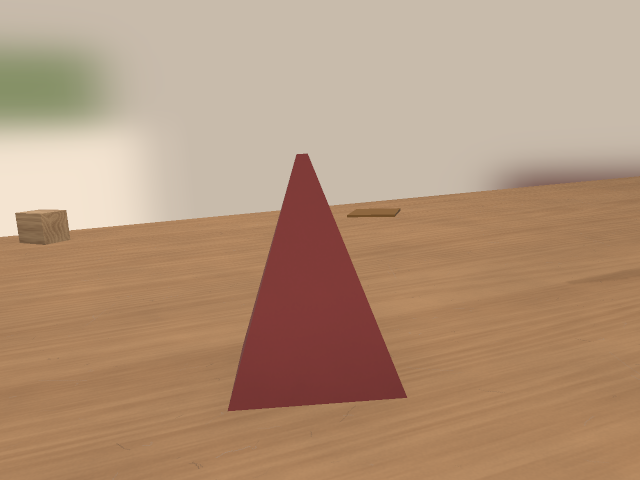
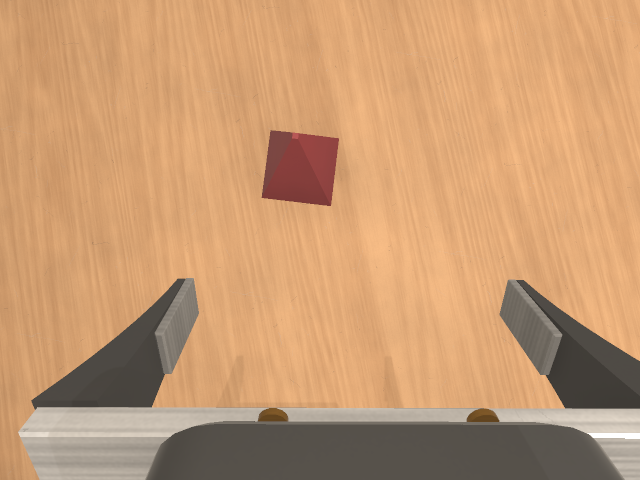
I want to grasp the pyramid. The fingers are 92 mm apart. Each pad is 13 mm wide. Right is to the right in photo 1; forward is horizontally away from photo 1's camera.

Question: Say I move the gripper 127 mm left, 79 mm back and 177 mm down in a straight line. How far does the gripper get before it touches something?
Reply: About 196 mm
